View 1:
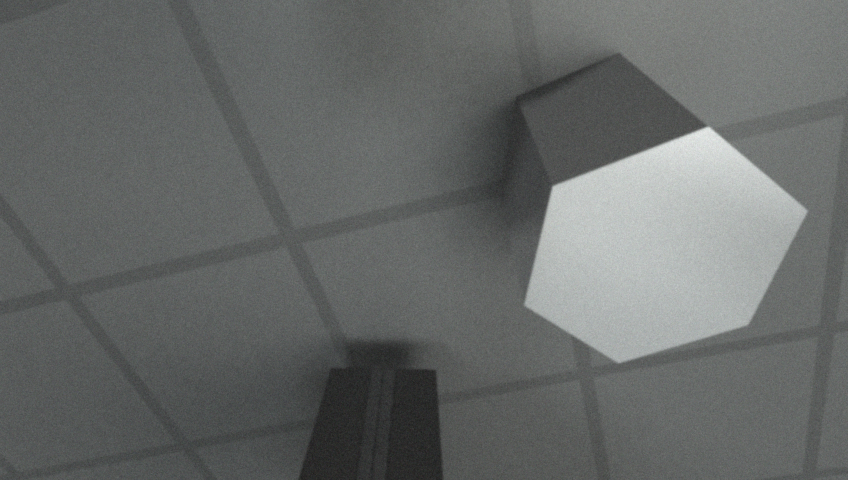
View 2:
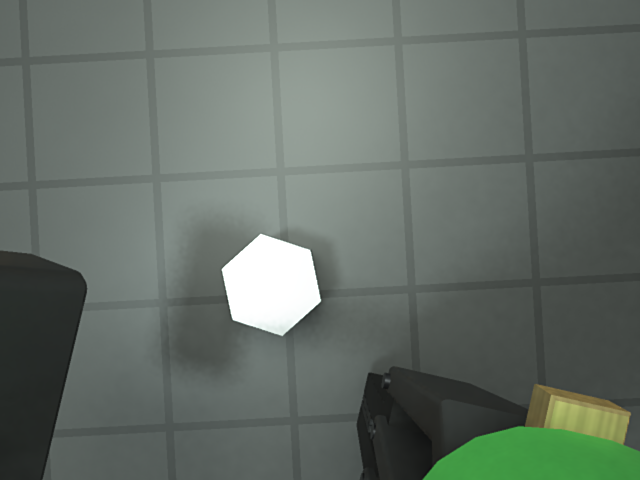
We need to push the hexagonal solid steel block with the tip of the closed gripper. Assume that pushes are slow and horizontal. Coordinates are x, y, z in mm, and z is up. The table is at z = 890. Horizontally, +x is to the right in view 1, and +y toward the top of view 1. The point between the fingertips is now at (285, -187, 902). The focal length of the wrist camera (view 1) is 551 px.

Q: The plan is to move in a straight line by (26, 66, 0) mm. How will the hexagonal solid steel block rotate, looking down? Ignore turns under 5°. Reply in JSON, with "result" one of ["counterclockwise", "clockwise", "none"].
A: {"result": "clockwise"}

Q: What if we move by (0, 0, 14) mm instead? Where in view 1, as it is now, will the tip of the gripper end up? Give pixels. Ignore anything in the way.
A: (379, 457)
